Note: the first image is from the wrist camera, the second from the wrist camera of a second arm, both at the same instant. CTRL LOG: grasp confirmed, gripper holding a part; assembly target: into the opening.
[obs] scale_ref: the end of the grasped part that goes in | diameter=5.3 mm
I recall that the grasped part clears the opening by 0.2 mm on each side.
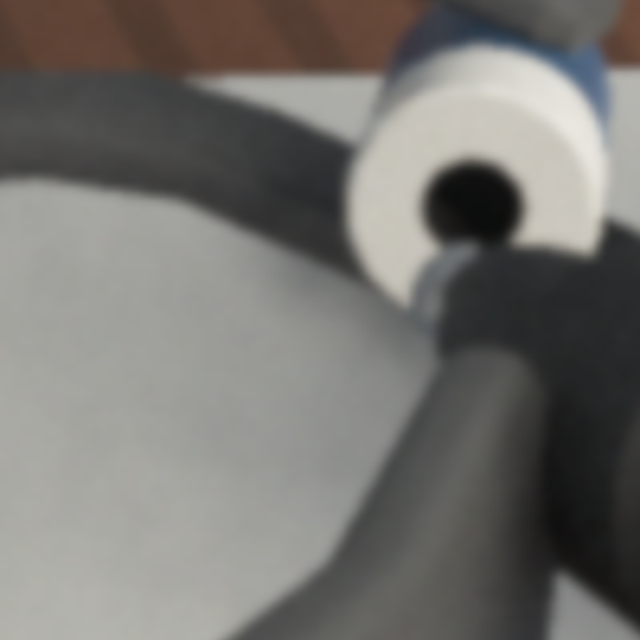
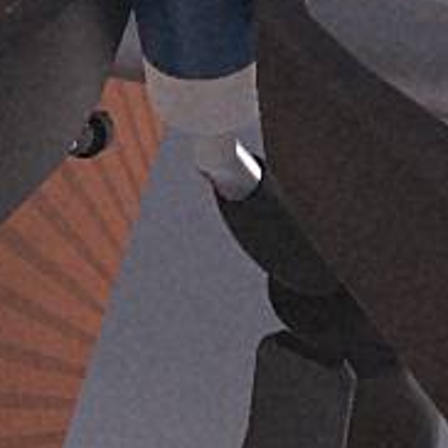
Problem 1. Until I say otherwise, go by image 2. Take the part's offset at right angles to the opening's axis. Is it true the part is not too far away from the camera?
No
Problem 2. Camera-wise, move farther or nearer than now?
Nearer
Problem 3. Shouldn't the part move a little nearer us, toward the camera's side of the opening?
Yes
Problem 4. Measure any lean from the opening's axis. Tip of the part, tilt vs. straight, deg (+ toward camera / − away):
9°
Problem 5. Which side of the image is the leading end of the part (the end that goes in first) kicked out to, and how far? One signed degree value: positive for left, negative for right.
18°
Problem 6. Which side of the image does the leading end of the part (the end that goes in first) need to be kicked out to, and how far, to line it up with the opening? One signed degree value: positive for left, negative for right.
-18°
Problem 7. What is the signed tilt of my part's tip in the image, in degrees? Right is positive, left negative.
-18°
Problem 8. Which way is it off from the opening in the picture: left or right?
Left
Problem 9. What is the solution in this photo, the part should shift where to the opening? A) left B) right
B
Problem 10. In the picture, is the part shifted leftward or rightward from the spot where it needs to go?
It's shifted leftward.
